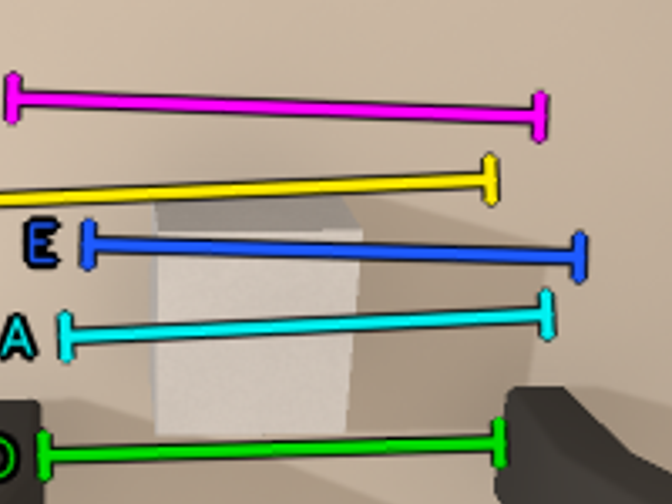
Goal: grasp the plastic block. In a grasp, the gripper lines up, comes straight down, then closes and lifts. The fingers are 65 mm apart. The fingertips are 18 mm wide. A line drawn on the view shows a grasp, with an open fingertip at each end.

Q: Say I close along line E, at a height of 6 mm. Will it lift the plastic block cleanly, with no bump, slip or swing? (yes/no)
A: yes
